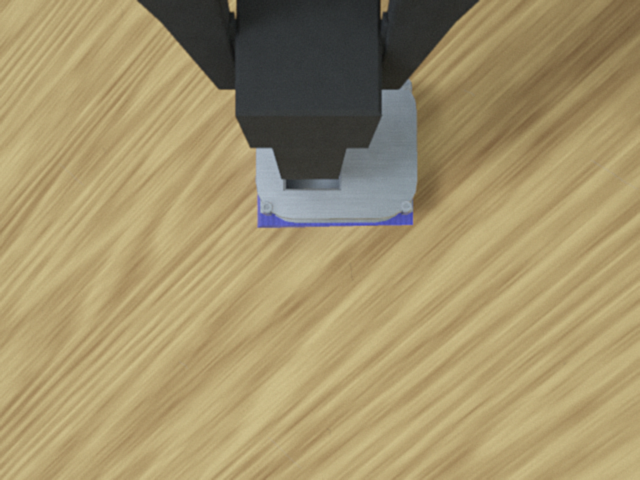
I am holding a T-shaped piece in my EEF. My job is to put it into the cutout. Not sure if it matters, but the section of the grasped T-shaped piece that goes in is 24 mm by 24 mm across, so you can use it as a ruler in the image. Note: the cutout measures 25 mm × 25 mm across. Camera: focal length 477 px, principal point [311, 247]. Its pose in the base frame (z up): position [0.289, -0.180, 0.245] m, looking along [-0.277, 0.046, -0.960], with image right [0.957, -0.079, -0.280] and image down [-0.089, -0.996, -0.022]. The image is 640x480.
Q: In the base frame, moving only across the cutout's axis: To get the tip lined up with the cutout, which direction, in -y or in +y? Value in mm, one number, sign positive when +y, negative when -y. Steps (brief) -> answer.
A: Move right ≈ 0.0 mm, along [0.97, -0.08, -0.23]
Move down in the image ≈ 0.0 mm, along [-0.08, -1.00, 0.00]
y: 0.0 × -0.08 + 0.0 × -1.0 = 0.0 mm
Answer: 0.0
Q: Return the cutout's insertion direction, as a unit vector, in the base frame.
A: [-0.23, 0.02, -0.97]
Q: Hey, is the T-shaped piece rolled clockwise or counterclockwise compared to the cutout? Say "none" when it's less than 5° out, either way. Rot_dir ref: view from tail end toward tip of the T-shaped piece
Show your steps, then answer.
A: Across its tip, its midline runs from [284, 152] to [335, 152]
Matched to the cutout, that would run from [284, 152] to [335, 152]
So it's rolled about 0°
Answer: none
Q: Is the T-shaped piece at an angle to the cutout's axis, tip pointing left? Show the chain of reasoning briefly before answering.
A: Tip at [309, 152]
50 mm back along its center line: [309, 110]
If it were straight, that would be at [301, 117]
The difference has a component of 8.1 px right
At about 3.13 px/mm, that's 8.1 / 3.13 = 2.6 mm
Its tail end leans asin(2.6 / 50) = 3° that way, so its tip points left
Answer: yes
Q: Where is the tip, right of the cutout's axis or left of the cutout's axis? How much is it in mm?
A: 0.0 mm
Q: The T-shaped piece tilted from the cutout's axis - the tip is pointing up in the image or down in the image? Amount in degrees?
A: 3° down
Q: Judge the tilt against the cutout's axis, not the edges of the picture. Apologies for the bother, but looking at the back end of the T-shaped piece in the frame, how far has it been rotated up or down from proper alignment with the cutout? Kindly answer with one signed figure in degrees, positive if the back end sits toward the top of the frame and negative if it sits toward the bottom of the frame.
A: +3°
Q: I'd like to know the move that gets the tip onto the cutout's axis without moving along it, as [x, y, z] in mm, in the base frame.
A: [0.0, 0.0, 0.0]
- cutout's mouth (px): [312, 161]
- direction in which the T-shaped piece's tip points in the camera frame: [0.00, 0.07, 1.00]
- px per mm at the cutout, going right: 2.2
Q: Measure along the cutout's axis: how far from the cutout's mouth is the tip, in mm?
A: Unclear when looking along the axis: probably 3 to 26 mm. A look from the side would help.
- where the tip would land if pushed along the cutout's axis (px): [312, 161]
